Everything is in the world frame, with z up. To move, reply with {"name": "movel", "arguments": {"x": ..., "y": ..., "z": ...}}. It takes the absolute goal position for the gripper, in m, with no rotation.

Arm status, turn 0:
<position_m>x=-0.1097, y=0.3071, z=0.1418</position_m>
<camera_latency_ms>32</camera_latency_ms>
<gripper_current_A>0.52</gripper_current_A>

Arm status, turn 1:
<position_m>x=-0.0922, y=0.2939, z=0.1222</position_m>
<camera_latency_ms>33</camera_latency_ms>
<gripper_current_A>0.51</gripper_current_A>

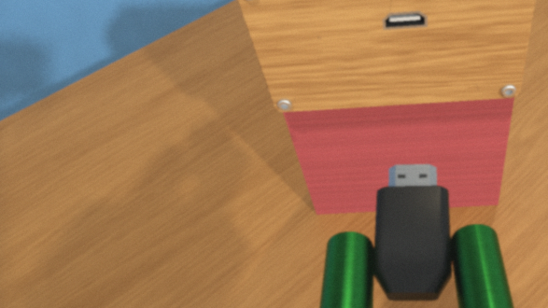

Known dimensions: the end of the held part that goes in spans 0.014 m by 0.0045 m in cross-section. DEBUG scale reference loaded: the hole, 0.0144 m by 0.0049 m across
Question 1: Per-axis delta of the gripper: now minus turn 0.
x=0.0175, y=-0.0132, z=-0.0196

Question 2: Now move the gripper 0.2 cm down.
{"name": "movel", "arguments": {"x": -0.0922, "y": 0.2939, "z": 0.1202}}
